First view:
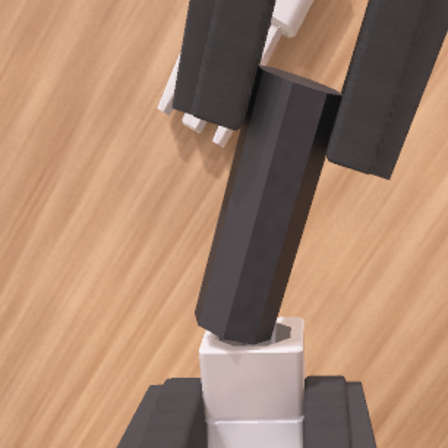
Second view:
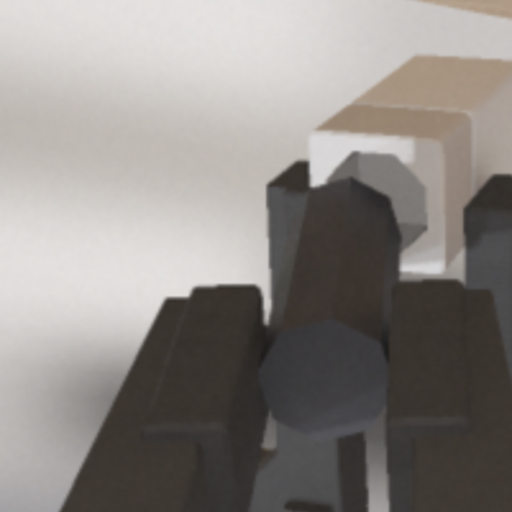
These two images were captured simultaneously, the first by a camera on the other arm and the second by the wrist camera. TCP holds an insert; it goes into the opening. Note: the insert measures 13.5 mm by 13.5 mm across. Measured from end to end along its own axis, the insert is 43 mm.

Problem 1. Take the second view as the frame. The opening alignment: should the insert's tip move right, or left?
right
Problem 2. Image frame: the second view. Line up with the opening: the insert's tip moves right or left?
right
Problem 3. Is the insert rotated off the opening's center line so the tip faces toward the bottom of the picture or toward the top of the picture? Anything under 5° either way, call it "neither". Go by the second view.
neither
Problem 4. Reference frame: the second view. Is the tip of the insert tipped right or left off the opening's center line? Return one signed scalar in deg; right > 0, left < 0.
-18
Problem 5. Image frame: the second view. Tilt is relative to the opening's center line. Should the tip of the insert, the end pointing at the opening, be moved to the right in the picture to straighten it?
Yes
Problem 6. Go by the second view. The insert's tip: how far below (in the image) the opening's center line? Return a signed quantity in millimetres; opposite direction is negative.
3.0
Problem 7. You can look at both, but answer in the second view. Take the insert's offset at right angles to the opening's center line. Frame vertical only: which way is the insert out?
Toward the bottom
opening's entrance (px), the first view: [253, 333]
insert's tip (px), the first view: [232, 326]
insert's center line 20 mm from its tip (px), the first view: [261, 220]
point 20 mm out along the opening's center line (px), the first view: [247, 224]
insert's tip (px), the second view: [346, 229]
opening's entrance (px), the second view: [376, 204]
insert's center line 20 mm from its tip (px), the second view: [337, 291]
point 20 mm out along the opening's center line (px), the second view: [318, 258]
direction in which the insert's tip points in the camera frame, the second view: [-0.02, -0.46, 0.89]
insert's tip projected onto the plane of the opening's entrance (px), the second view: [352, 223]
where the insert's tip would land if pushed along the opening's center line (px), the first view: [233, 338]
